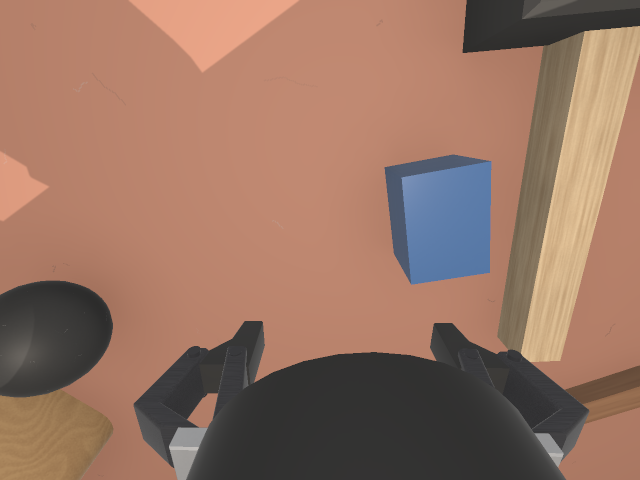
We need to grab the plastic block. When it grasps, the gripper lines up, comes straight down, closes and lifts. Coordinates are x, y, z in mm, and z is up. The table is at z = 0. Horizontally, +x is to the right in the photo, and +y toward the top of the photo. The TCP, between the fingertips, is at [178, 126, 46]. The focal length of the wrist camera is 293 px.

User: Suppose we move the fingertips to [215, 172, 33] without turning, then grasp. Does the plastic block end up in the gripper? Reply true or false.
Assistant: true
